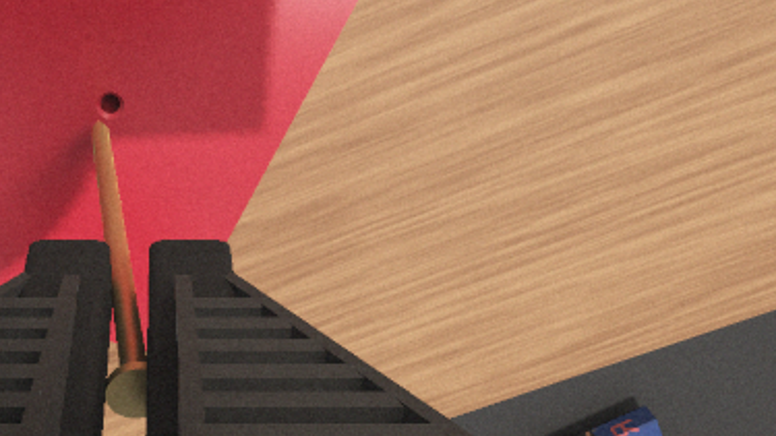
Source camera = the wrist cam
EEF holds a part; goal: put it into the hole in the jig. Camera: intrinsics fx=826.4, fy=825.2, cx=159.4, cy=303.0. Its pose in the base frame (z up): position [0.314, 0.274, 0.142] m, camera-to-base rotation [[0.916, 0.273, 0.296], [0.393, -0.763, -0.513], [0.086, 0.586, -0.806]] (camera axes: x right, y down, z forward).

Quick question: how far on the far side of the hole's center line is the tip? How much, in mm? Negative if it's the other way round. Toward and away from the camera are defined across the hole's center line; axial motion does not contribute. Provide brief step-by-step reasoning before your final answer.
Tip at (98, 121), hole at (110, 105)
Gap along the axis ≈ 0.2 mm
Pushed straight in, it lands at (98, 121)
Its miss has a component of 14.6 px away from the camera
Scale that way ≈ 6.65 px/mm
Offset = 14.6 / 6.65 = 2.2 mm
Final answer: 2.2

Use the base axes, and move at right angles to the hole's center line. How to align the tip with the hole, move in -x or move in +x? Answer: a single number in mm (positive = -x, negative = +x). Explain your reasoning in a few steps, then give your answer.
Move right ≈ 1.8 mm, along [0.90, 0.43, 0.00]
Move away from the camera ≈ -2.2 mm, along [0.43, -0.90, 0.00]
x: 1.8 × 0.9 + -2.2 × 0.43 = 0.7 mm
Final answer: -0.7

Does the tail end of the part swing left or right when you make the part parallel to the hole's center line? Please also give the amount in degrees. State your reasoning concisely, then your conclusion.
Tip at (98, 121)
50 mm back along its center line: (128, 328)
If it were straight, that would be at (112, 338)
The difference has a component of 16.6 px right
At about 10.7 px/mm, that's 16.6 / 10.7 = 1.6 mm
Its tail end leans asin(1.6 / 50) = 2° that way, so its tip points left
Final answer: 2 degrees left

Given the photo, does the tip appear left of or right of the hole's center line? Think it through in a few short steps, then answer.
Tip at (98, 121), hole at (110, 105)
Gap along the axis ≈ 0.2 mm
Pushed straight in, it lands at (98, 121)
Its miss has a component of 13.0 px left
Scale that way ≈ 7.05 px/mm
Offset = 13.0 / 7.05 = 1.8 mm
Final answer: Left

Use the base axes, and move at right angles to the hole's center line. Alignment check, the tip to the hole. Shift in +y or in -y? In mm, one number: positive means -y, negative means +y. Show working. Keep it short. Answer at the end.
Move right ≈ 1.8 mm, along [0.90, 0.43, 0.00]
Move away from the camera ≈ -2.2 mm, along [0.43, -0.90, 0.00]
y: 1.8 × 0.43 + -2.2 × -0.9 = 2.8 mm
Final answer: -2.8

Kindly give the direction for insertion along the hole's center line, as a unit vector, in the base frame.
[0.00, 0.00, -1.00]

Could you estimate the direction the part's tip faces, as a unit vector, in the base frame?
[-0.02, -0.03, -1.00]

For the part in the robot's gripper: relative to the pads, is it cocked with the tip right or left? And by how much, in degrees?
7 degrees left

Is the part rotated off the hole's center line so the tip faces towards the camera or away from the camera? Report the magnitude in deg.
1 degree away
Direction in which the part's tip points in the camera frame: [-0.12, -0.57, 0.82]
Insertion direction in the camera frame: [-0.09, -0.59, 0.81]
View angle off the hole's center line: 23 degrees
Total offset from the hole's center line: 2.9 mm
